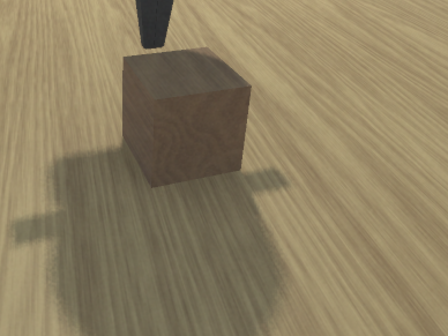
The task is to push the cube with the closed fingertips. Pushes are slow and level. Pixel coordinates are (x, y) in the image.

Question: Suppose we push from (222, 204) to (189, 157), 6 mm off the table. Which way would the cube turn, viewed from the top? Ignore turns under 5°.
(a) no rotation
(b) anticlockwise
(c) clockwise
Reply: a
